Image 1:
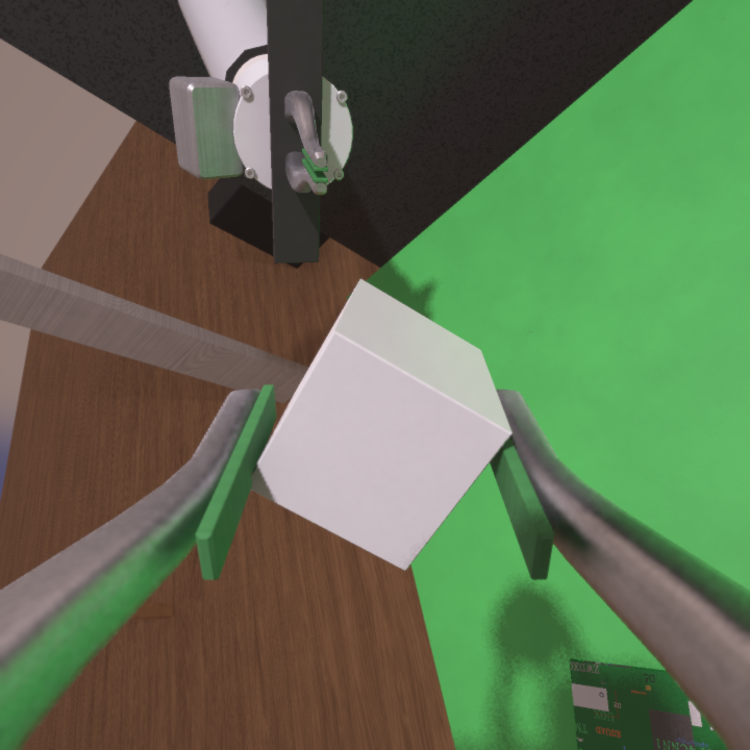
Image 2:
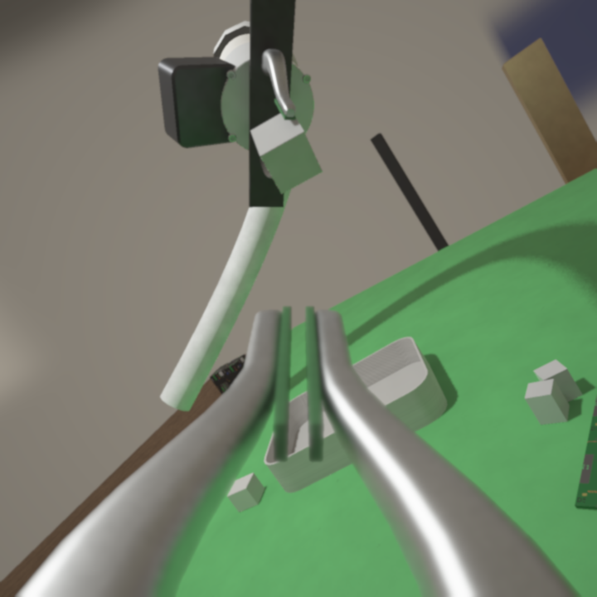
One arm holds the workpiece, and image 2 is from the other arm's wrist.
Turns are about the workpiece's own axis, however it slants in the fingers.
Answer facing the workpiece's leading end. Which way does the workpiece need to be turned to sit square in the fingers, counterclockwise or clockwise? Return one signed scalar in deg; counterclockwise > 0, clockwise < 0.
-30
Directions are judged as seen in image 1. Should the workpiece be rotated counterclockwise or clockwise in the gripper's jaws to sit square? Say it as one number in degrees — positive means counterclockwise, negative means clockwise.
30
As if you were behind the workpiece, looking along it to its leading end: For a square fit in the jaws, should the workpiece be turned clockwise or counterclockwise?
counterclockwise
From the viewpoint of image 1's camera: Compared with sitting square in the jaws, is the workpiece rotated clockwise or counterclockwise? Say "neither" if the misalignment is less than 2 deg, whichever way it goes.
clockwise
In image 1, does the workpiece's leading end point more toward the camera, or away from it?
away
